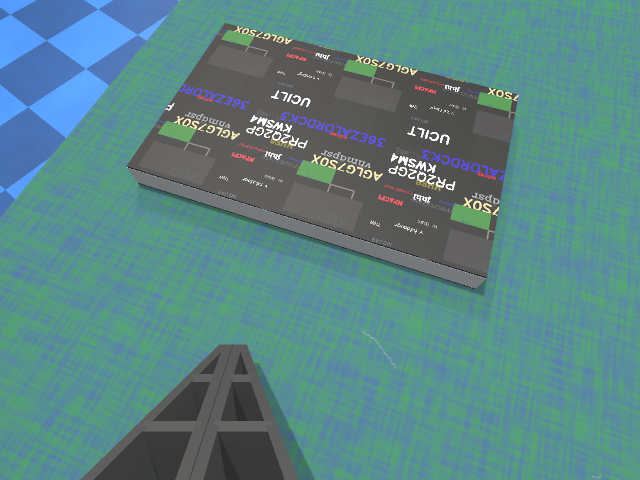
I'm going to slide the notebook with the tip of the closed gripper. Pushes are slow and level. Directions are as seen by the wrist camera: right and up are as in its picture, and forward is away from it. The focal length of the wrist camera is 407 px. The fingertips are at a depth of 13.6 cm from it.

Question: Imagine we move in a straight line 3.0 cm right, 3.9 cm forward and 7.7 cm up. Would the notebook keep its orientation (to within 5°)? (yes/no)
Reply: yes

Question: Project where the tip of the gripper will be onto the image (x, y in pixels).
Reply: (323, 154)

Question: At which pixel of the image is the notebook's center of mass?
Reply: (332, 138)

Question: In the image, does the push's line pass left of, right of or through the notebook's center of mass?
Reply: Through it
